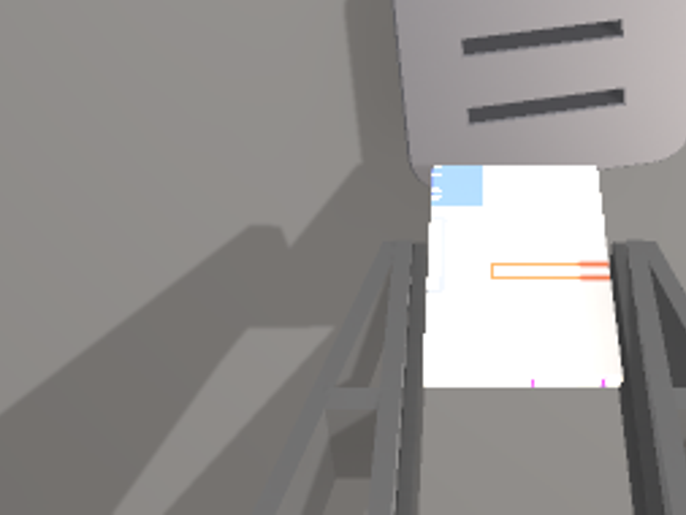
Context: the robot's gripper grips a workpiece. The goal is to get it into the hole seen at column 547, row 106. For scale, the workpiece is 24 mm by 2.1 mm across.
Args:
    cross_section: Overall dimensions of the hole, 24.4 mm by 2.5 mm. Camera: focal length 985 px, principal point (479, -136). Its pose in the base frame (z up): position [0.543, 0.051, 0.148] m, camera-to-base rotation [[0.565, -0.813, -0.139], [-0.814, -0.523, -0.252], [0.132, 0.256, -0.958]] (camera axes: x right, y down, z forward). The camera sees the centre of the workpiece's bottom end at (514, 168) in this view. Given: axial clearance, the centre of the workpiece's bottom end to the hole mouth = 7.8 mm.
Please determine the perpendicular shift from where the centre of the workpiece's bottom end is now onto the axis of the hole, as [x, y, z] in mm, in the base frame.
[8.1, -2.1, 0.0]
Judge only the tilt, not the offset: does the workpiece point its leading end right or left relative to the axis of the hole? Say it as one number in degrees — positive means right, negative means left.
12
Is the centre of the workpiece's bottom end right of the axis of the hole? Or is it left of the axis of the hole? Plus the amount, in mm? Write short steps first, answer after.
Leading end at (514, 168), hole at (547, 106)
Gap along the axis ≈ 7.8 mm
Pushed straight in, it lands at (506, 141)
Its miss has a component of 49.7 px left
Scale that way ≈ 6.45 px/mm
Offset = 49.7 / 6.45 = 7.7 mm
=> 7.7 mm left
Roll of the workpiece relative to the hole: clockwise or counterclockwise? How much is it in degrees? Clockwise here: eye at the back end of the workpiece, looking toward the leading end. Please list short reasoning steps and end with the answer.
Across its leading end, its midline runs from (433, 168) to (595, 168)
Matched to the hole, that would run from (433, 171) to (596, 166)
So it's rolled about 3° clockwise
=> 3° clockwise
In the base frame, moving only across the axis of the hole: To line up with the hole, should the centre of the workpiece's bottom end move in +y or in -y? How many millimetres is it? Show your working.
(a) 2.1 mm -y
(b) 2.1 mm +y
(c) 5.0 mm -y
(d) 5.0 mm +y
Move right ≈ 7.7 mm, along [0.79, -0.61, 0.00]
Move away from the camera ≈ -3.3 mm, along [-0.61, -0.79, 0.00]
y: 7.7 × -0.61 + -3.3 × -0.79 = -2.1 mm
=> a
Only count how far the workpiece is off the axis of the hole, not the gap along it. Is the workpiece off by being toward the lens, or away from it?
Away from the lens, 3.3 mm.
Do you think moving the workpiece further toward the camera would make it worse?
No
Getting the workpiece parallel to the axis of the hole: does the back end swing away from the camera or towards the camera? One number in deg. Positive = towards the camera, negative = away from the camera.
15
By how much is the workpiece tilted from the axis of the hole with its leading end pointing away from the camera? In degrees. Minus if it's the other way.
-15
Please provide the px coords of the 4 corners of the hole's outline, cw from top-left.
(468, 109), (623, 89), (623, 103), (469, 124)
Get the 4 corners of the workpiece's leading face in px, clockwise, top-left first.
(433, 164), (596, 164), (595, 173), (433, 173)
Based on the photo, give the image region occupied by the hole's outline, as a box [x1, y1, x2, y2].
[468, 89, 623, 124]
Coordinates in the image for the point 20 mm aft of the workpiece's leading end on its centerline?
(519, 291)
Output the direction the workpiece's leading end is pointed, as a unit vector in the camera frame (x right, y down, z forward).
[0.00, -0.54, 0.84]
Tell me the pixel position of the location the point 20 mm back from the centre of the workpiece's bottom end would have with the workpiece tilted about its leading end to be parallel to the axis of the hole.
(540, 254)
